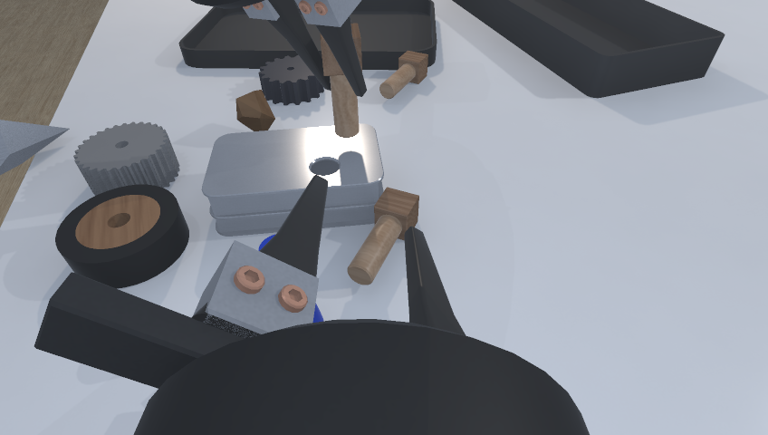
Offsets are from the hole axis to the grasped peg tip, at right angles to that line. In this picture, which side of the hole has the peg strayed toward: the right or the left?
It has strayed toward the right.
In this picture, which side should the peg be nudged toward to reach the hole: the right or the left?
It should be nudged toward the left.
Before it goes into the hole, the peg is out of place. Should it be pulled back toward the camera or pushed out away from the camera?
Pulled back
